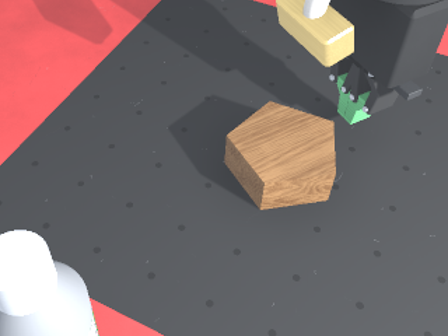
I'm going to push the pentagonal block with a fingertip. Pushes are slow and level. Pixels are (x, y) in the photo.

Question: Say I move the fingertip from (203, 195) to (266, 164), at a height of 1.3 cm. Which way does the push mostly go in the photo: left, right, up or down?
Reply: right

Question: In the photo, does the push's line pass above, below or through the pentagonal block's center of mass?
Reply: Through it

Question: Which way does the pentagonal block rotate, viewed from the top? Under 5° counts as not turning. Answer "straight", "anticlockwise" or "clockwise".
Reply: straight
